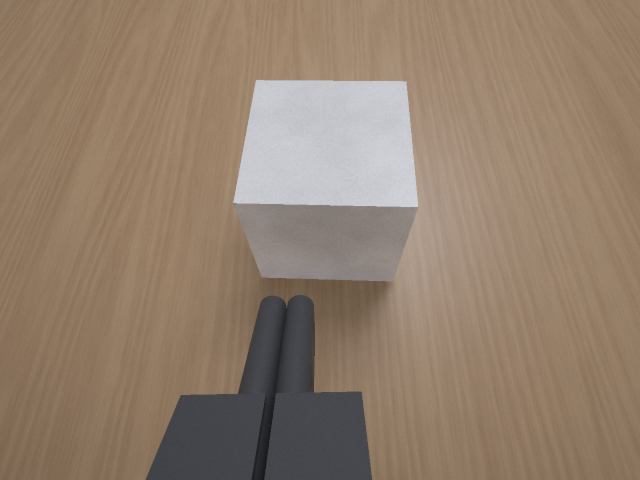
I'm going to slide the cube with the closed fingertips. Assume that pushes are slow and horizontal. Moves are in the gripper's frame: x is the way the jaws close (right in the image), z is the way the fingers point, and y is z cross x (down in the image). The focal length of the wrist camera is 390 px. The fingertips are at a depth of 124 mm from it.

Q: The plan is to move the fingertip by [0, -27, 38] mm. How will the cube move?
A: It slides, and turns clockwise by about 10° (seen from above).
